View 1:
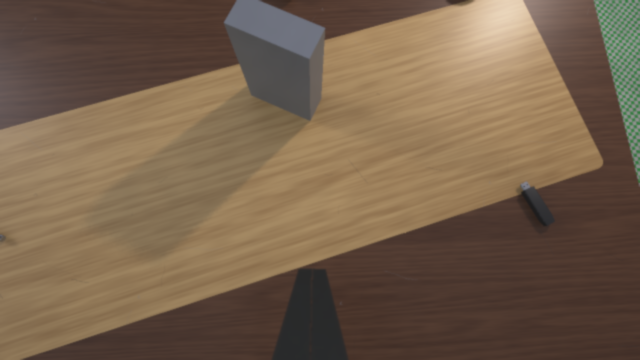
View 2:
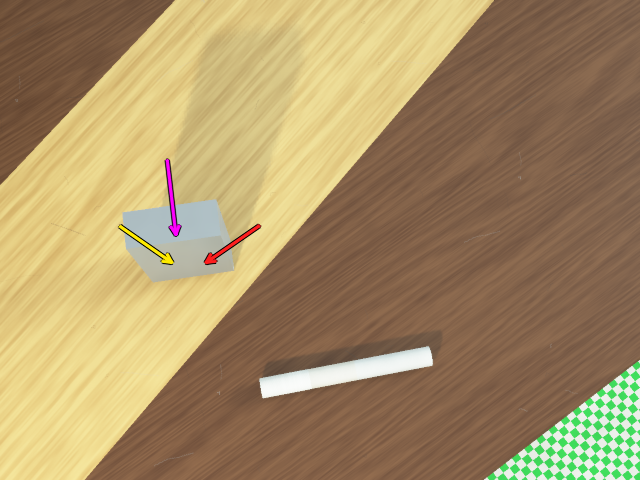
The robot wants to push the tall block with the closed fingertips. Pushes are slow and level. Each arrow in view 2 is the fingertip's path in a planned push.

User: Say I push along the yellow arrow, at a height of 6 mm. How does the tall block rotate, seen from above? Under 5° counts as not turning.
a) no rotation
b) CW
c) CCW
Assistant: c

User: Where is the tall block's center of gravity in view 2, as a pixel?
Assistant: (182, 243)
